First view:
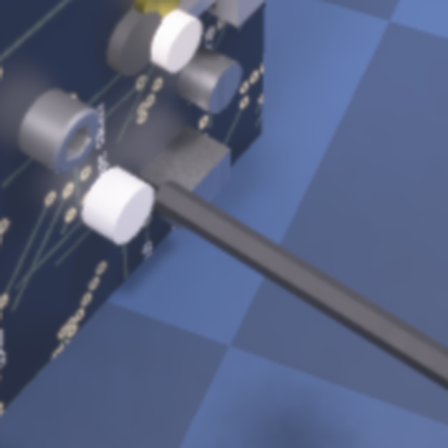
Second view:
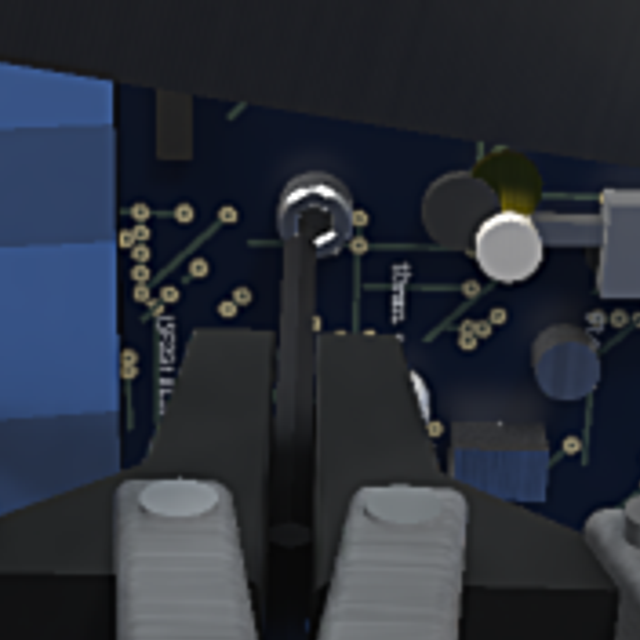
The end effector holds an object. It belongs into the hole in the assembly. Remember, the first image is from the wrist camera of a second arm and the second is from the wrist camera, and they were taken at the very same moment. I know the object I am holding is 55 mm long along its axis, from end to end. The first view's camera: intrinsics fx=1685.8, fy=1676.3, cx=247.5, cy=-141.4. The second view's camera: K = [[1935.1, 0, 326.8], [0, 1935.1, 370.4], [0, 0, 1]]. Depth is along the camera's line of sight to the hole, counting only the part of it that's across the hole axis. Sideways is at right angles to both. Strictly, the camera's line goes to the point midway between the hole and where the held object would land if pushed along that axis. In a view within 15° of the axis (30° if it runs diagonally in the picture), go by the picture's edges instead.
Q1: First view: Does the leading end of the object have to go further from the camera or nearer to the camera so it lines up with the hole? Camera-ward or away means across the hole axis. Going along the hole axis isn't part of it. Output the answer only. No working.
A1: Further

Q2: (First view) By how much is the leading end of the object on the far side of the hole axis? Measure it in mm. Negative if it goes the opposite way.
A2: -2.5

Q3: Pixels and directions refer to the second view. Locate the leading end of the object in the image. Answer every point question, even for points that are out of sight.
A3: (300, 248)

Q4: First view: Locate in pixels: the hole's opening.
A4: (79, 142)

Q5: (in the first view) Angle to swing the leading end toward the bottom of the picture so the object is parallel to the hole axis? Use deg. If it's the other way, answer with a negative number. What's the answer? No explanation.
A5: 1

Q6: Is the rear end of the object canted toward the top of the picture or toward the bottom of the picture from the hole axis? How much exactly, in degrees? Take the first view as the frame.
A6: 1 degree down

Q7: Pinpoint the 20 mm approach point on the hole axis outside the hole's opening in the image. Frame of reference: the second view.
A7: (314, 302)

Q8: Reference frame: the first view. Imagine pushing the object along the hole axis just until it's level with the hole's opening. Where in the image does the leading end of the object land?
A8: (68, 138)

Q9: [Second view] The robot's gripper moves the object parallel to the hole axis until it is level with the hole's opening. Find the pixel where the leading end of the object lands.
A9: (301, 204)

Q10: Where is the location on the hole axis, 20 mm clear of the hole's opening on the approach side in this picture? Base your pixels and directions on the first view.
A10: (236, 234)

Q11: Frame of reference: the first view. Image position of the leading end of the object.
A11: (161, 192)

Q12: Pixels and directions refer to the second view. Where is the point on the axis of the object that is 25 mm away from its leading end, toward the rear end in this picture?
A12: (295, 368)

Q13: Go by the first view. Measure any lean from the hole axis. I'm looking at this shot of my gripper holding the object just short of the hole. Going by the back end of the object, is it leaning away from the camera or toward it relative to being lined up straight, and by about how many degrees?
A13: Away from the camera, 2°

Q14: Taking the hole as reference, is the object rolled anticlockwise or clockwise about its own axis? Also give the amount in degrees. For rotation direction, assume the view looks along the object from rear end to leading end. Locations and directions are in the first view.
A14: 0 degrees

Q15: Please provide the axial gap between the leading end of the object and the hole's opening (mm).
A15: 11.9

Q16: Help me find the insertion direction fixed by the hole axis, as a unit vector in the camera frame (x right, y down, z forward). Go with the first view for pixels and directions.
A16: [-0.81, -0.38, 0.44]

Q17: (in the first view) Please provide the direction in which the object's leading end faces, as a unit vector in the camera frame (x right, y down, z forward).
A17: [-0.81, -0.41, 0.42]

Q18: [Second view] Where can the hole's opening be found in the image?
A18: (315, 224)
